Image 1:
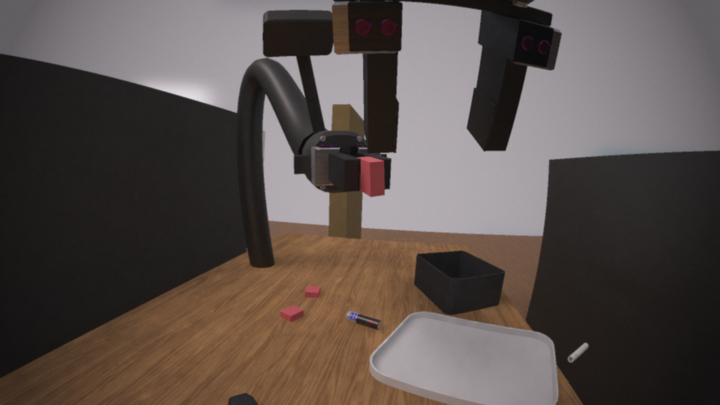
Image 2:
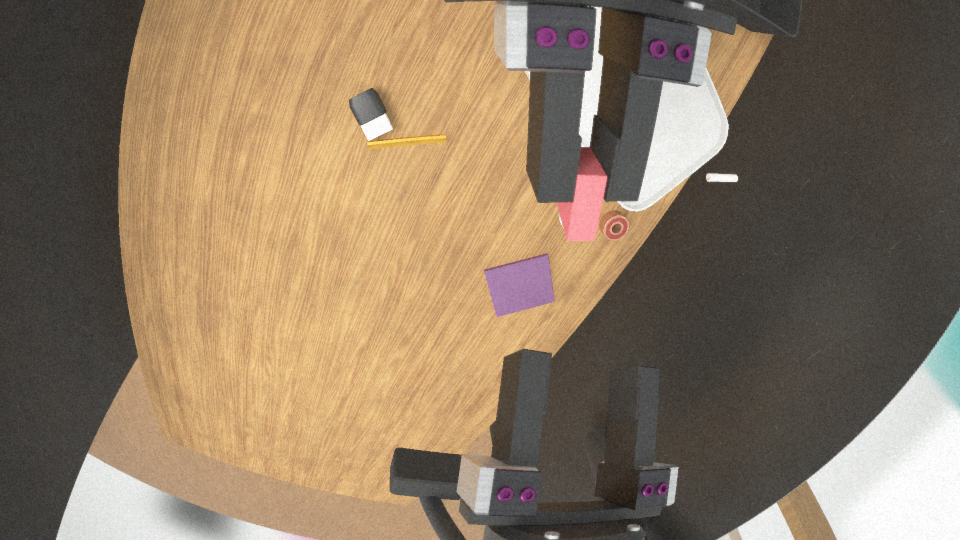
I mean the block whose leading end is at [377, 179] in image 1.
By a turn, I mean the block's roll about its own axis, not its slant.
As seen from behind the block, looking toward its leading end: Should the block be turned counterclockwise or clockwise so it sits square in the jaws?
counterclockwise

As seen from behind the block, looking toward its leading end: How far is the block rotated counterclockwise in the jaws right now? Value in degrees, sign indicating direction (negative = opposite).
-4
